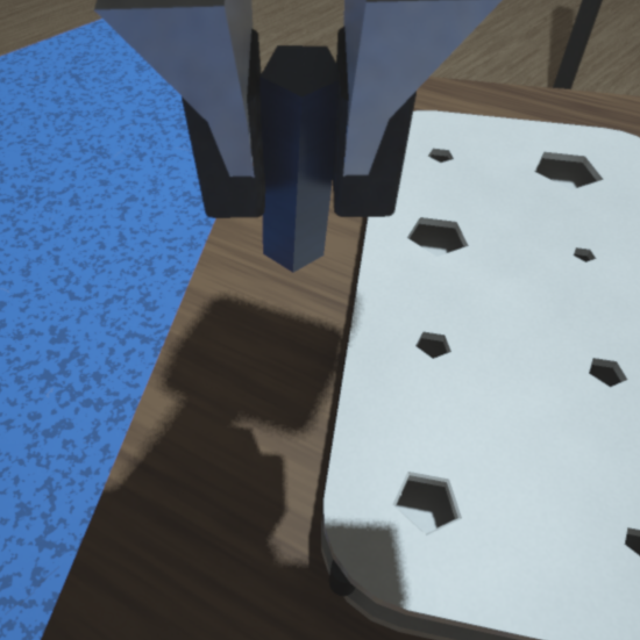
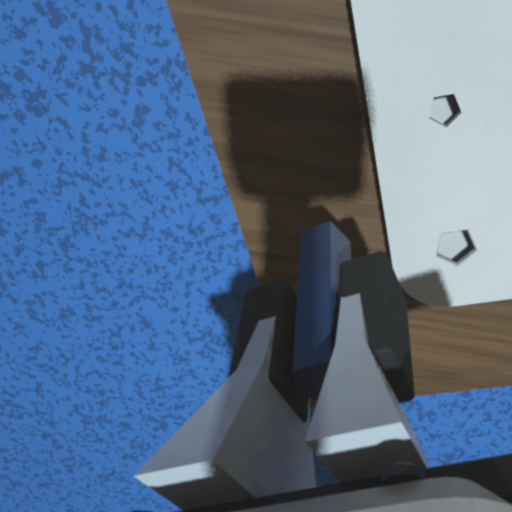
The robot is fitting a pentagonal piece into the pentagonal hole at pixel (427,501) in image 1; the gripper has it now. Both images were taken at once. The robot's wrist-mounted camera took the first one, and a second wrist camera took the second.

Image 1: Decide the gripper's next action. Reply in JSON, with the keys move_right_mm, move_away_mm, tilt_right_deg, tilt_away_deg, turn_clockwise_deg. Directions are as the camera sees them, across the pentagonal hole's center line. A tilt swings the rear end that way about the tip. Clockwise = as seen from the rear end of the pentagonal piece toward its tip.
{"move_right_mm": 31.3, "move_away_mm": -23.9, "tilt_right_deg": -3, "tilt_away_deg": 11, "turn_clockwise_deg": 10}
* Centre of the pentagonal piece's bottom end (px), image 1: (293, 246)
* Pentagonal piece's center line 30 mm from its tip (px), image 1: (299, 121)
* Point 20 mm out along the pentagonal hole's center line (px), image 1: (447, 445)
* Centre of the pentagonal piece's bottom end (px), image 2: (324, 243)
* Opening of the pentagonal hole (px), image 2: (455, 248)
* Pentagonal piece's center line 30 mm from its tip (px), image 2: (323, 342)
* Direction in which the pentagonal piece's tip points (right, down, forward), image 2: [-0.03, -0.73, 0.69]
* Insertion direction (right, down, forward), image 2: [0.04, -0.60, 0.80]
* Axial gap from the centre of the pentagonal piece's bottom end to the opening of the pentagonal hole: 36.7 mm
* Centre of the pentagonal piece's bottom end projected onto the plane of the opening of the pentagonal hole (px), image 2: (335, 183)
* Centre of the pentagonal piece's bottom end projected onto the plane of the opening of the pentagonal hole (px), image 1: (289, 369)
